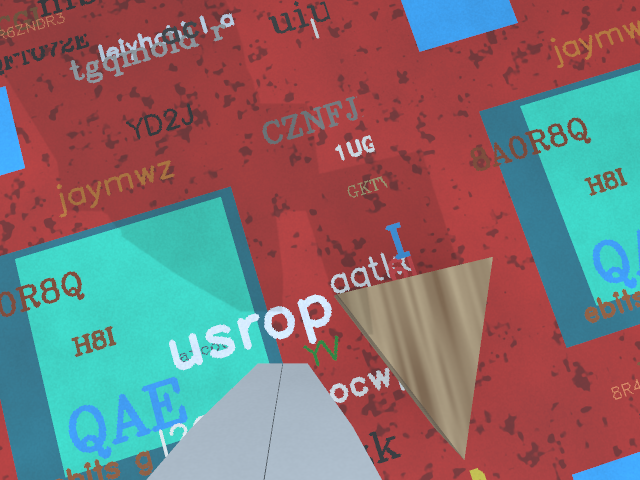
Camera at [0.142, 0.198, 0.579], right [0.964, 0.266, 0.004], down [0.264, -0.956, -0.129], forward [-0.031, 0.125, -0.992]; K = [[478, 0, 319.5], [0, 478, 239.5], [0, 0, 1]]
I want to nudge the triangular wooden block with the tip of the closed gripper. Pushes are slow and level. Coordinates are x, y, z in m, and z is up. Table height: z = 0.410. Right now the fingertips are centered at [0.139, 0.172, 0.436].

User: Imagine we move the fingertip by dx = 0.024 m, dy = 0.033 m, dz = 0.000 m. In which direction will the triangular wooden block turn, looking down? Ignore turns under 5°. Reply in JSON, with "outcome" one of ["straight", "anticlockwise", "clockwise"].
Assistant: {"outcome": "clockwise"}

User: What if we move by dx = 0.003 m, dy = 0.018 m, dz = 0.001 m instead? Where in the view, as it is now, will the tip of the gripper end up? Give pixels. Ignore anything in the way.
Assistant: [310, 325]
